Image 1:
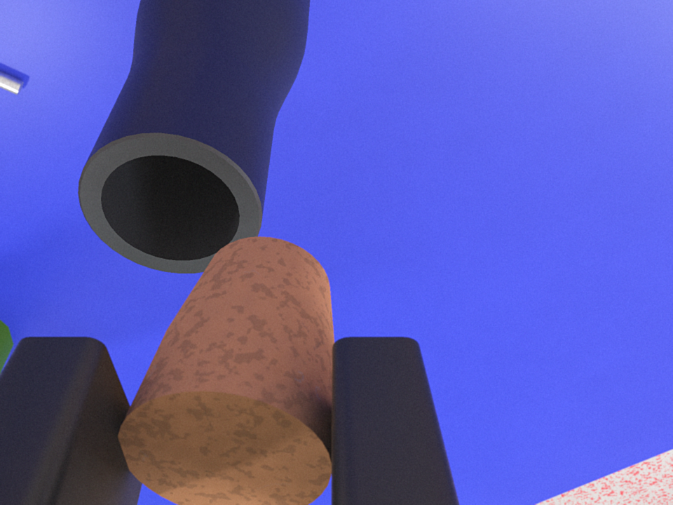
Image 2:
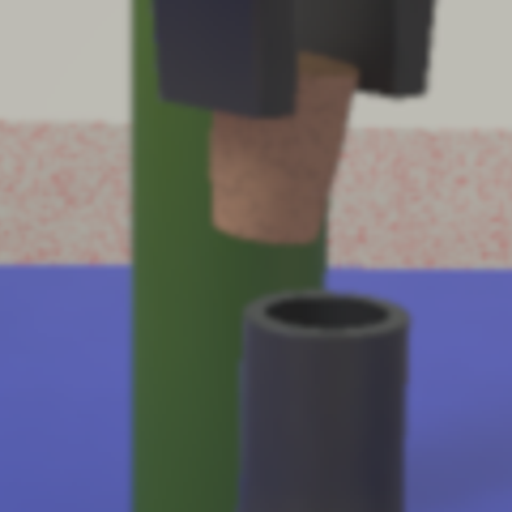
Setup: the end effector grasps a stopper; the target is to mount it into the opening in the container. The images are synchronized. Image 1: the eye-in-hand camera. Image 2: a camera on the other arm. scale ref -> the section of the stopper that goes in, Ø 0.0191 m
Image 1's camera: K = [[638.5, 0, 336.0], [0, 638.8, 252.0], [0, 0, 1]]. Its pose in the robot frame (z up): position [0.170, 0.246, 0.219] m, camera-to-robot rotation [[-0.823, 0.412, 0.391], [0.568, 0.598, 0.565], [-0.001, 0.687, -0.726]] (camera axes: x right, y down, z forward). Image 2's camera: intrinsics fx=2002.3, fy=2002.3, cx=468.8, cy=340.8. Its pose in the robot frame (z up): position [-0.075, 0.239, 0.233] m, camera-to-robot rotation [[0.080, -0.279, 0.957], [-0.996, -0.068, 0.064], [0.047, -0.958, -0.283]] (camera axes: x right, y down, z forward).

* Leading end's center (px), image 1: [268, 286]
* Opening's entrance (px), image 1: [171, 211]
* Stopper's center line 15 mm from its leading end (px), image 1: [245, 378]
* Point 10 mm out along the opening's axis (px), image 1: [157, 259]
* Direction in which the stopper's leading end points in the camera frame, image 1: [0.08, -0.62, 0.78]
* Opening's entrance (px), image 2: [327, 312]
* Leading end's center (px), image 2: [265, 228]
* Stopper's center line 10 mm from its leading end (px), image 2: [274, 162]
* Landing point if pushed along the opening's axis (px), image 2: [263, 332]
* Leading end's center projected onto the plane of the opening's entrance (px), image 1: [276, 205]
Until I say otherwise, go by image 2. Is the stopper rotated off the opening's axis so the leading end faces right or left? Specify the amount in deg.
7 deg left
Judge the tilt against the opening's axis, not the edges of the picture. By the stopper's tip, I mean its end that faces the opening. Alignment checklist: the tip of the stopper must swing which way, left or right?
right
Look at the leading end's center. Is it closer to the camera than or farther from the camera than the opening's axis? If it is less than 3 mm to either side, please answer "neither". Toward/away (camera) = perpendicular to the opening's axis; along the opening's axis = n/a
Closer
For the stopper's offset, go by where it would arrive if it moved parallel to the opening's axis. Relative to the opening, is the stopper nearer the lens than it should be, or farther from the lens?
Nearer
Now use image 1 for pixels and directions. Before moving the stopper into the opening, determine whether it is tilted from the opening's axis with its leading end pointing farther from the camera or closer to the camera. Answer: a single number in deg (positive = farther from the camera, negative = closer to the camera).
4
